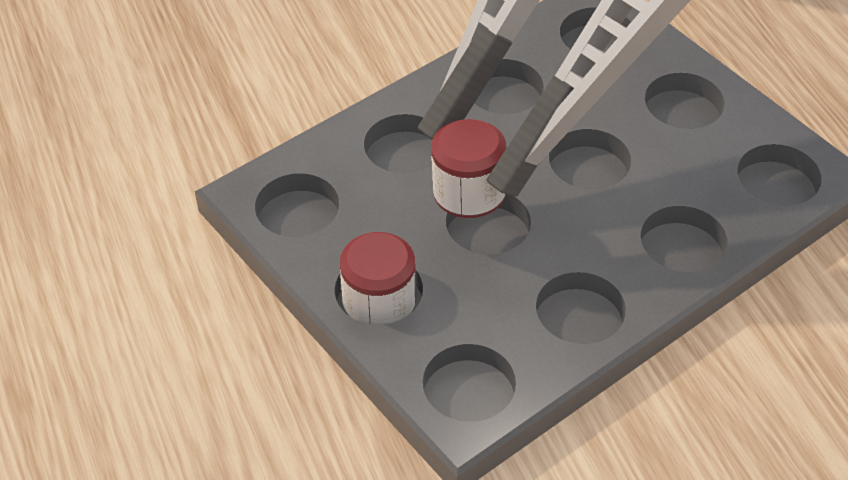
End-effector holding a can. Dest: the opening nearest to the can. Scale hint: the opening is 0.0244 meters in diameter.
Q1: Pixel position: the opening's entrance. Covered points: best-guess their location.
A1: (488, 221)
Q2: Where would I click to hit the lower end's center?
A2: (469, 196)
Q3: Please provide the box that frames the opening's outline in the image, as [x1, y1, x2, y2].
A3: [445, 189, 530, 254]
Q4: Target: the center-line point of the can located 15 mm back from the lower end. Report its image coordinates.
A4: (468, 158)
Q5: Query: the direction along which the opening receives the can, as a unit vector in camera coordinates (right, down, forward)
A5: [0.01, 0.64, 0.77]
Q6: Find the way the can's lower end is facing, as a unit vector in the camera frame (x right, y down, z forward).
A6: [0.04, 0.67, 0.74]
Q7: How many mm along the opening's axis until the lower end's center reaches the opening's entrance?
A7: 10.4 mm
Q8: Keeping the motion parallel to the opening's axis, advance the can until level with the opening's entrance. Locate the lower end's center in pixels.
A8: (469, 220)
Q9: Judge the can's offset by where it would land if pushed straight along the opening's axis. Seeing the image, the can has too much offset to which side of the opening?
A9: The left
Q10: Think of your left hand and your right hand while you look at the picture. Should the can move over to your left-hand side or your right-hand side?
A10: It should move over to the right-hand side.
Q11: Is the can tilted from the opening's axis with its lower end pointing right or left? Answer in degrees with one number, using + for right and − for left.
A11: 2
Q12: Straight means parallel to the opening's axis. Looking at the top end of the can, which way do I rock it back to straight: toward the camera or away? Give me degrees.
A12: Toward the camera, 2°
